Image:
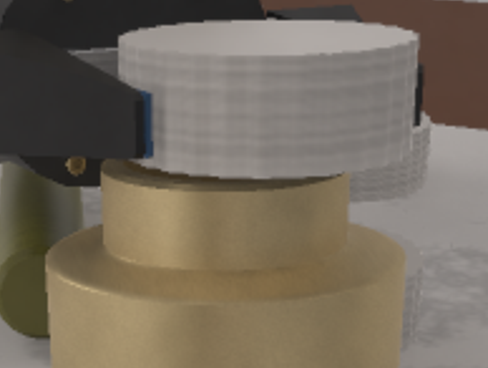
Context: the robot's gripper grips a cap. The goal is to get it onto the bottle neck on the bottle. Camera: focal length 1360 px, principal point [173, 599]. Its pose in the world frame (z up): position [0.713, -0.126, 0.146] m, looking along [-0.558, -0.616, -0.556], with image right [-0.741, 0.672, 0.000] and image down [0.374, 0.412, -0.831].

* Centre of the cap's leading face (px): [265, 148]
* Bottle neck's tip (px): [225, 159]
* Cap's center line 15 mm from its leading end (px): [266, 68]
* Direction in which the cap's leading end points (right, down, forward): [0.02, 0.88, 0.48]
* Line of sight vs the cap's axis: 80°
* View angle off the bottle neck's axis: 79°
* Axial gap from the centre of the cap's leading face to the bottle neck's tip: 2.3 mm
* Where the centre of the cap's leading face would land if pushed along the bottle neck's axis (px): [265, 160]
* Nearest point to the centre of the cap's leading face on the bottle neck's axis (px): [225, 147]
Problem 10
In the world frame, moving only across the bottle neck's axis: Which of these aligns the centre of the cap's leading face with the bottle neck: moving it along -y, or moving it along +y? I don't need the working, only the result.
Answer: -y
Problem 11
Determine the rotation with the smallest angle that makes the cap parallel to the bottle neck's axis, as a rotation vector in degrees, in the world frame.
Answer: [0, 0, 0]
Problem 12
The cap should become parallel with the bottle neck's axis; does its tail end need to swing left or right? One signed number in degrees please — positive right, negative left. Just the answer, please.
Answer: 0
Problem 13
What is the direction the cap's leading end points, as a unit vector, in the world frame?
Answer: [0.05, 0.07, -1.00]
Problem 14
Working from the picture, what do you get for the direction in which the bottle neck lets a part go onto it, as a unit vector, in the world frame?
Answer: [0.05, 0.07, -1.00]
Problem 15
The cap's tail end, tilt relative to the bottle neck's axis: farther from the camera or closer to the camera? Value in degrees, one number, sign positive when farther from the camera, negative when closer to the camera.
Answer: 0
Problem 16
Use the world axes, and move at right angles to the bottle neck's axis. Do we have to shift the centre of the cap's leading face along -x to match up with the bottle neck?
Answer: No
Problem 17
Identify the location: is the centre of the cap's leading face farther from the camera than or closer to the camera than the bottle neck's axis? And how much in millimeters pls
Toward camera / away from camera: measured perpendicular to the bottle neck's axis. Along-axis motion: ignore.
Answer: Can't tell exactly from this view: probably between 8.0 mm closer and 3.0 mm farther. A closer look or another angle would help.
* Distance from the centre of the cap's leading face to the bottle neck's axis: 8.1 mm
